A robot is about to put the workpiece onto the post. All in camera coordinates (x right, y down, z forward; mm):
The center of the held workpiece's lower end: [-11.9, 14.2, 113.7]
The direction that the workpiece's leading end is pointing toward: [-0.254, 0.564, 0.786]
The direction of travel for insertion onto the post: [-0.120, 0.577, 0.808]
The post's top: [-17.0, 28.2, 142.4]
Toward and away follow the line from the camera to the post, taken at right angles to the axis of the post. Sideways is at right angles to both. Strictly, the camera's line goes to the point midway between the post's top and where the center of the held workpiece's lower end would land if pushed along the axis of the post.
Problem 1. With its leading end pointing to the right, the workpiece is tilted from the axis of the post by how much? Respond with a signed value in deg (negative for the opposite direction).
-8

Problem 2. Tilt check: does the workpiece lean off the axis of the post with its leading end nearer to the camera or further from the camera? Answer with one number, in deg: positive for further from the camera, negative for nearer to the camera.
0

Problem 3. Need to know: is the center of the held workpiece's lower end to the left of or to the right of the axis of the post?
right

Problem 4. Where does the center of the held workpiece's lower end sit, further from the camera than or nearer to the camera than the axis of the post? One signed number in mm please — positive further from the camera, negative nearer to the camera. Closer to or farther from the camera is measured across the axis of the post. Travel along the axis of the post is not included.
-5.4
